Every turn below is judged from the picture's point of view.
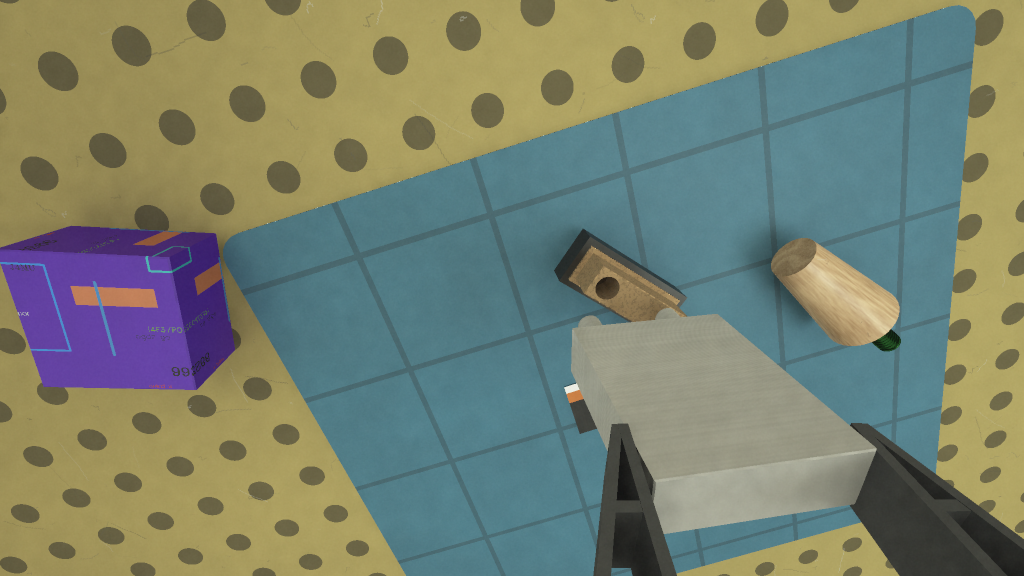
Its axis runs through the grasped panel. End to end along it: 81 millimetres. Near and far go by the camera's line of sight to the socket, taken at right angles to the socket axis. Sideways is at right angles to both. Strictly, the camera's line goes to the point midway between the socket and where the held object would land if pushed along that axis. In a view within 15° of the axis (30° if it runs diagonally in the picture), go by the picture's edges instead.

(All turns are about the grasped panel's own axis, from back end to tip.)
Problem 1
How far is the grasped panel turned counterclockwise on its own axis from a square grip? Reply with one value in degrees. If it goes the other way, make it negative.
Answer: 1.9
